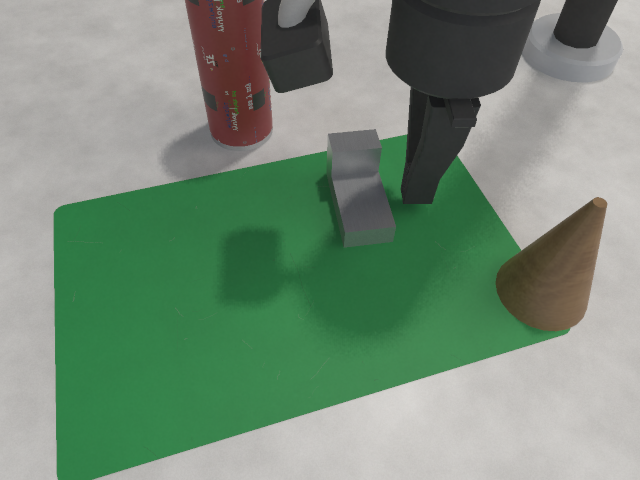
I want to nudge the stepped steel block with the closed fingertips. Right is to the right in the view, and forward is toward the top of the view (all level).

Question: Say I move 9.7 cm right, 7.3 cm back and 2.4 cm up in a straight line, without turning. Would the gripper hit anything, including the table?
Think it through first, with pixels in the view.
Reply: Path of the gripper's tip: (416, 195) to (590, 258)
Height above the table: 1.0 cm to 3.4 cm
After 7.9 cm, a finger hits the cone at (538, 242).
Answer: Yes.
